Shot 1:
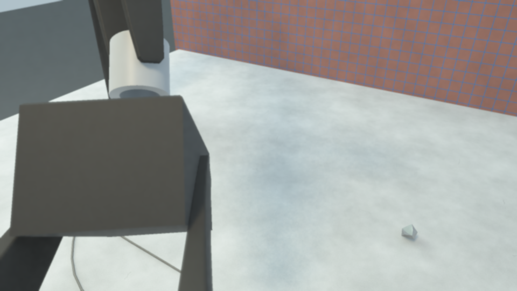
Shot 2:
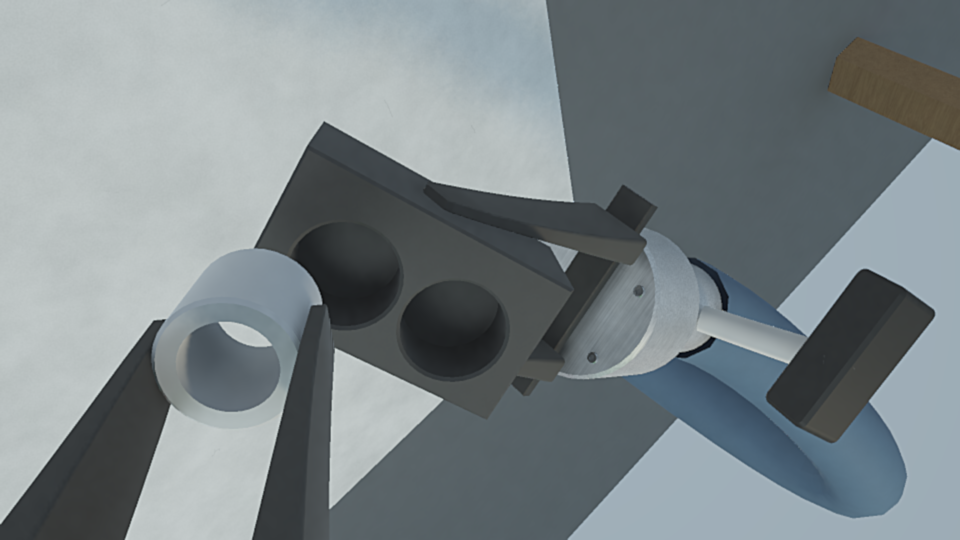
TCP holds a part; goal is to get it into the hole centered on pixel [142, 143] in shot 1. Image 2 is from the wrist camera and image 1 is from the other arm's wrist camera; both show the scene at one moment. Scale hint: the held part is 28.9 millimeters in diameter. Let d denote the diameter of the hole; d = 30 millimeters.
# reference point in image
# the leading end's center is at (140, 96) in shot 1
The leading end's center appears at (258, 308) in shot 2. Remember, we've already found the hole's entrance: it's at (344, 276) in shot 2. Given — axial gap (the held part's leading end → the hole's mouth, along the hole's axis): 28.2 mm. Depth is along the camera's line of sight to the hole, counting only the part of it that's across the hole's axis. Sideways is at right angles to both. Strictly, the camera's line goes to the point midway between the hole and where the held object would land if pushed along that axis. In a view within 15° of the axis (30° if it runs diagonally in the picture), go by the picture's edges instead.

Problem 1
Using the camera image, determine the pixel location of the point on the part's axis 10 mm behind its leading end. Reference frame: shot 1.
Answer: (140, 77)
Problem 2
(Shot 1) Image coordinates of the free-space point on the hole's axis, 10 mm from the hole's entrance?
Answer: (142, 121)
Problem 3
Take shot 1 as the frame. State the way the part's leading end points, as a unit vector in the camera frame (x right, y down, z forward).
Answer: [0.07, 0.97, -0.23]
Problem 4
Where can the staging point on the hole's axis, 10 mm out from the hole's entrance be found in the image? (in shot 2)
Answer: (340, 290)
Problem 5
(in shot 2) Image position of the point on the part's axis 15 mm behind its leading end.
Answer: (244, 337)
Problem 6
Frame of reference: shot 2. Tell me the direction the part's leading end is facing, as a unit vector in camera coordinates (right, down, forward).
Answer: [-0.08, -0.35, 0.93]
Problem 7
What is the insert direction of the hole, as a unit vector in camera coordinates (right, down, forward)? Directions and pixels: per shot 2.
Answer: [-0.09, -0.35, 0.93]
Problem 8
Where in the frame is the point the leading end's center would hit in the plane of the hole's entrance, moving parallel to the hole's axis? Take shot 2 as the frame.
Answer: (279, 265)
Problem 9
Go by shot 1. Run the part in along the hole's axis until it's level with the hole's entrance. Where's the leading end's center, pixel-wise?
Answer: (139, 152)
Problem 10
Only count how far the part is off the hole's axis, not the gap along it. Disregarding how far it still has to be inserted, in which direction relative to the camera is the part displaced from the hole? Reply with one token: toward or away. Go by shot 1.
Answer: away
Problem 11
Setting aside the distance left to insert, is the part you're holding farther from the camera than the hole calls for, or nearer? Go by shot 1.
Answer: Farther
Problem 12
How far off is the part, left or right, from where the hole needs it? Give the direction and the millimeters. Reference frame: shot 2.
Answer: 17 mm left
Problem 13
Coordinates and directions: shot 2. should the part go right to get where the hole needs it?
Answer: yes
